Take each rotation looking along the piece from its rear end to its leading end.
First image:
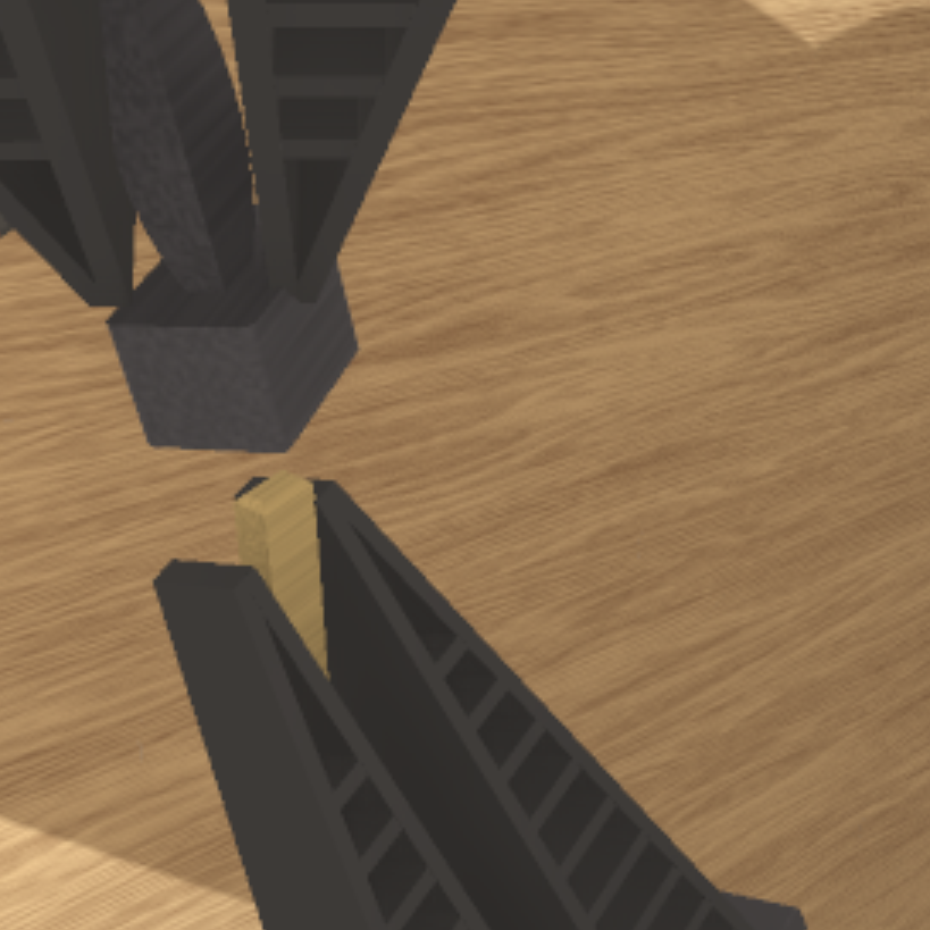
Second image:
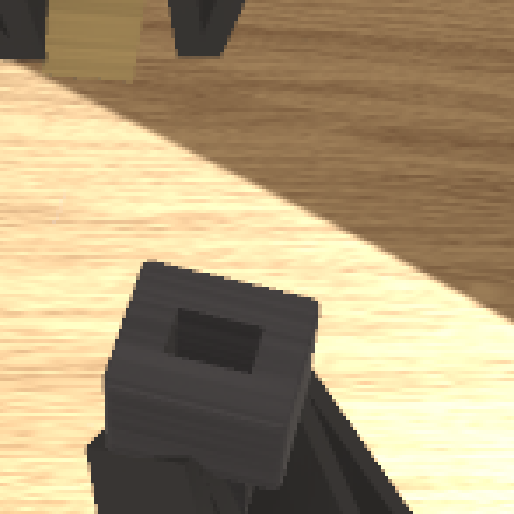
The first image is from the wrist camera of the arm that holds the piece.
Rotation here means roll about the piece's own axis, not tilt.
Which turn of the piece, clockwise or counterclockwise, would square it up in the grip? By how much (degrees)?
Counterclockwise, 22°

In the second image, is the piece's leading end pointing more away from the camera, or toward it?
Toward

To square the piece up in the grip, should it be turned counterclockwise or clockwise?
Counterclockwise
